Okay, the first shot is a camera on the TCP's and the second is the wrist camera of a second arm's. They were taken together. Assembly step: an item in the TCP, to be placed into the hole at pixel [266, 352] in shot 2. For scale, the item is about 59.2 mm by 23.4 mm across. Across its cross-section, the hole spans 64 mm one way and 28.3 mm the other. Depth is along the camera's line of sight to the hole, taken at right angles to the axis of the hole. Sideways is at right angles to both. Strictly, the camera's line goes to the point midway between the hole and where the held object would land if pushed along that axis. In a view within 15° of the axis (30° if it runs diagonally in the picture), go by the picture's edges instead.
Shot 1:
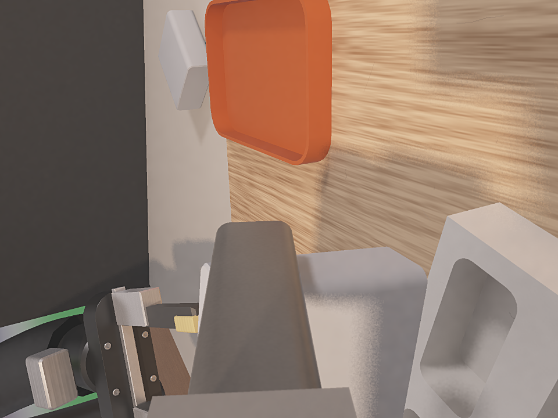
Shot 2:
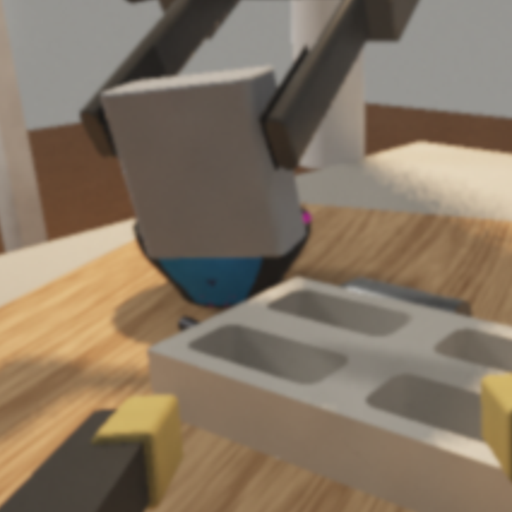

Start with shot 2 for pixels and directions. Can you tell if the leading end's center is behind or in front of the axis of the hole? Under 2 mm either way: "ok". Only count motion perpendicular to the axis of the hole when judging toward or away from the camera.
Behind
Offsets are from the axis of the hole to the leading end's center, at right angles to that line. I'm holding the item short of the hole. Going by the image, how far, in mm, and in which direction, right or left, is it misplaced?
11.9 mm, left
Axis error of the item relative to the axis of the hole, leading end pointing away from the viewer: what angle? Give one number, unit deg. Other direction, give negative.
1
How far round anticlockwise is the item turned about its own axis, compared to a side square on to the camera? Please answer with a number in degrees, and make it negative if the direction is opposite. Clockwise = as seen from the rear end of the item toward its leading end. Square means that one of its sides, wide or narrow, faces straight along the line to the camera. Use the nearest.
-33
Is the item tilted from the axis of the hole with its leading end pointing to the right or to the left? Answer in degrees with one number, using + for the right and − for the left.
8
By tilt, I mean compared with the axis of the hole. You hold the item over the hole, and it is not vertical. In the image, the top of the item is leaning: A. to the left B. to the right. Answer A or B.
A
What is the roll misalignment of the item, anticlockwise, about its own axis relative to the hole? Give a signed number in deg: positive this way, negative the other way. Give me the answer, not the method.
14
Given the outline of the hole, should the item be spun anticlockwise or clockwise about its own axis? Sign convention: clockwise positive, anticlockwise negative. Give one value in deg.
14
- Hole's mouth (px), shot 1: (462, 341)
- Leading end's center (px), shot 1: (391, 342)
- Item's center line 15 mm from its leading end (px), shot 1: (351, 349)
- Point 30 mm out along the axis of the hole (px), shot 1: (400, 367)
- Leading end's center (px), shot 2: (226, 246)
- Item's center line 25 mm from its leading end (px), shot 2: (210, 181)
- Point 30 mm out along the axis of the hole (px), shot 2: (261, 278)
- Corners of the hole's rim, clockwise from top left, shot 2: (180, 346), (229, 321), (356, 358), (311, 388)
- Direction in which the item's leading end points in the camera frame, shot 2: [0.15, 0.88, 0.45]
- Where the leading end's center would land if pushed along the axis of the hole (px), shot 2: (235, 341)
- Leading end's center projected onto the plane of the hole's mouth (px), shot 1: (478, 308)
